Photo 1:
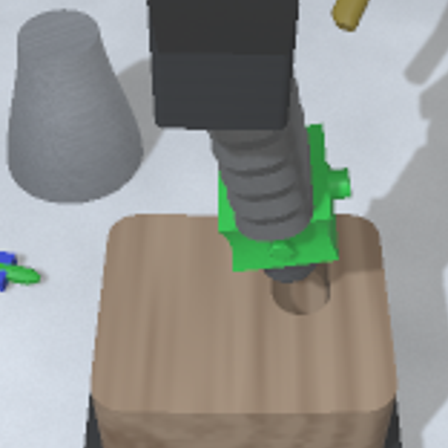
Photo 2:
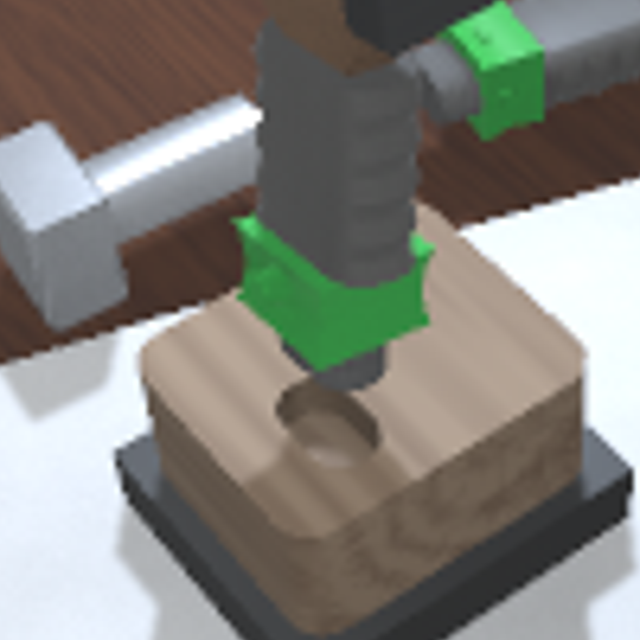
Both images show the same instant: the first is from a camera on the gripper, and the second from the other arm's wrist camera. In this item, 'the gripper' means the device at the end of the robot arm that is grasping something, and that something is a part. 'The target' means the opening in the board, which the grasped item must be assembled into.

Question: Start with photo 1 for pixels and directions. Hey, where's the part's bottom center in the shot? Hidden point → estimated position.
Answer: (289, 243)

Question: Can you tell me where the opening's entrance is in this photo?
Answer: (300, 277)

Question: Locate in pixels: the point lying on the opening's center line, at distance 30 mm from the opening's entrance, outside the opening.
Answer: (309, 153)

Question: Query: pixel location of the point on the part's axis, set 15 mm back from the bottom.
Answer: (275, 189)

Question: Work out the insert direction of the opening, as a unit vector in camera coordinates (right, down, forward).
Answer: [0.02, 0.78, 0.63]

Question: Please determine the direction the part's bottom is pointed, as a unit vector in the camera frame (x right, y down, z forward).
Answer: [0.20, 0.69, 0.70]

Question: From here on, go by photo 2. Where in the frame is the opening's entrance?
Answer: (328, 421)

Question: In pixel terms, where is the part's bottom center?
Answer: (332, 356)

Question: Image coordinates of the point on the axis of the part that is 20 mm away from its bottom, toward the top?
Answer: (334, 224)

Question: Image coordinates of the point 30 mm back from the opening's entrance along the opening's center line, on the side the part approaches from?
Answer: (309, 260)

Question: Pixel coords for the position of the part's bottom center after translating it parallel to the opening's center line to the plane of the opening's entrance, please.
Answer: (338, 408)

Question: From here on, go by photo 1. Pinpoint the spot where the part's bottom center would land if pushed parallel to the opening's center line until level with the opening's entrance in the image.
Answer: (287, 281)

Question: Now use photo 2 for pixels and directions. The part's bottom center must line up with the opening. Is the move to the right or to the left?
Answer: Left

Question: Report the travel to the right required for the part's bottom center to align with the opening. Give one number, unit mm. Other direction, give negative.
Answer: -1.4

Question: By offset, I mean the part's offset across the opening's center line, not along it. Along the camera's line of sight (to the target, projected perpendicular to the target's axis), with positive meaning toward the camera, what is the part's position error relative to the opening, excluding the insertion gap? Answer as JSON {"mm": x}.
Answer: {"mm": -2.1}

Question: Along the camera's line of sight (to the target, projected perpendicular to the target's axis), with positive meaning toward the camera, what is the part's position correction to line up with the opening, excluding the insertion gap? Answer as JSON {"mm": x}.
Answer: {"mm": 2.1}

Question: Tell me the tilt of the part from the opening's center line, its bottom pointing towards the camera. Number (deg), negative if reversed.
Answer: 11

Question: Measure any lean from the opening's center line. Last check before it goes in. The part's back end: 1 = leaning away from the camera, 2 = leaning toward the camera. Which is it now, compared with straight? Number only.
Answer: 1

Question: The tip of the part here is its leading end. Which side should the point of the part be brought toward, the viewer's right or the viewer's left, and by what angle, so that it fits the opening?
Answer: The viewer's right, 6°

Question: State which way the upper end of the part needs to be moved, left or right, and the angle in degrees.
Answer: Left, 6 degrees

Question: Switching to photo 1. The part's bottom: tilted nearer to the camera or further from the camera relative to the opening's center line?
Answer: Further

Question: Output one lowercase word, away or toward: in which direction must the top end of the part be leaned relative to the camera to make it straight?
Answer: away
